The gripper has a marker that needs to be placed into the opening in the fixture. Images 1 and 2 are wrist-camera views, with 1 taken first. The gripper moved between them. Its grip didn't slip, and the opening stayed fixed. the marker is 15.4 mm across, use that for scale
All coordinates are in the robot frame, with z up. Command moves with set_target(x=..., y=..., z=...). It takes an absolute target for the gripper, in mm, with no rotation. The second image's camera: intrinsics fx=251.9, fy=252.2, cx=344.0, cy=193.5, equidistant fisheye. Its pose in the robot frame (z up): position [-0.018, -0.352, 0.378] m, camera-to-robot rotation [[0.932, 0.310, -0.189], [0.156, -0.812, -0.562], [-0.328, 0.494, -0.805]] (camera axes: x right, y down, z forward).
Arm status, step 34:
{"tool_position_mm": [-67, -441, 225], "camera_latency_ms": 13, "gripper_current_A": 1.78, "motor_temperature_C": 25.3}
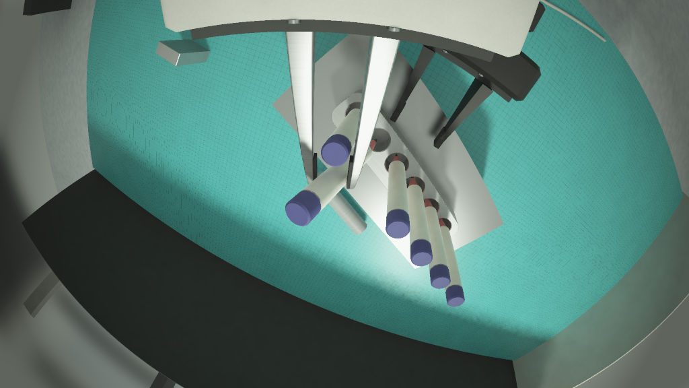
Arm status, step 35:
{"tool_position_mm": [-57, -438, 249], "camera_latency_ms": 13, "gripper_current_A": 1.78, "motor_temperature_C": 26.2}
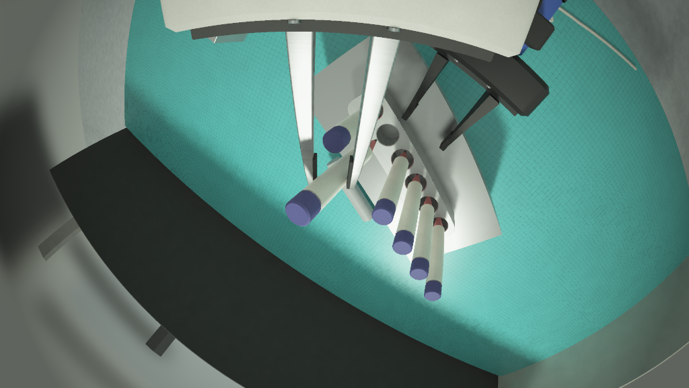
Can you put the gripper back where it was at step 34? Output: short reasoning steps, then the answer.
Now at [-57, -438, 249]
Move by [-10, -3, -24]
x: -57 - 10 = -67
y: -438 - 3 = -441
z: 249 - 24 = 225
So: set_target(x=-67, y=-441, z=225)
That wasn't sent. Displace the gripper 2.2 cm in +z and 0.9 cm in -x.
set_target(x=-66, y=-438, z=271)
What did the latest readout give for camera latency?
13 ms
